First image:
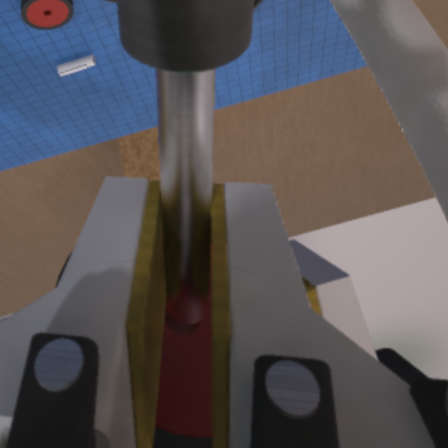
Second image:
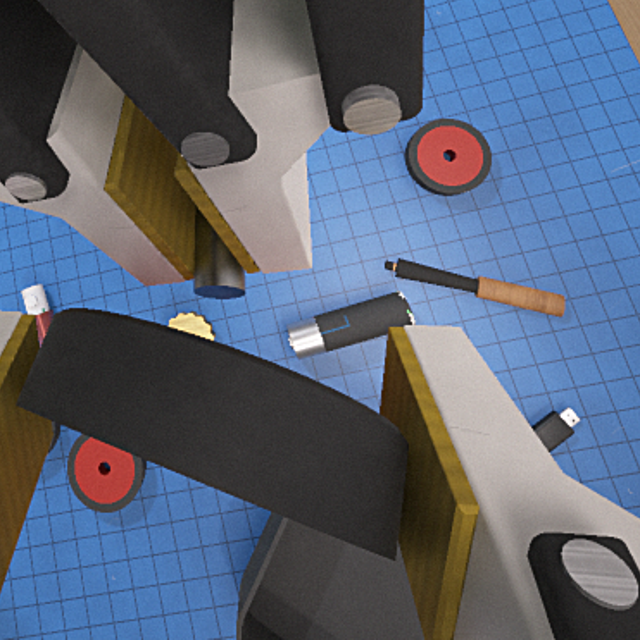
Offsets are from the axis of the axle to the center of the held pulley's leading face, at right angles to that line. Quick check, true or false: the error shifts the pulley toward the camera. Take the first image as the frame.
False
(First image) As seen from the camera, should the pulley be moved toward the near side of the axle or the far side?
near
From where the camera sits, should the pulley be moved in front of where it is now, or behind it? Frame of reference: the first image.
in front
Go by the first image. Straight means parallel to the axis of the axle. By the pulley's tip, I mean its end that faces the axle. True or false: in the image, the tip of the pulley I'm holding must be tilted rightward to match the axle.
False
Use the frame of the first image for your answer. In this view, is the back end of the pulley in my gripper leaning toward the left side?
Yes
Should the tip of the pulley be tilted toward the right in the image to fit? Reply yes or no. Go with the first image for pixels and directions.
no
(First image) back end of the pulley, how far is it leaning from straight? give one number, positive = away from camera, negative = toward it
-6°
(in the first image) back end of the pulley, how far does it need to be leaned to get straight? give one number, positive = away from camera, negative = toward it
+6°
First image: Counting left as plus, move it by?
-1.3 mm
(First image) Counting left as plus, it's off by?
1.3 mm
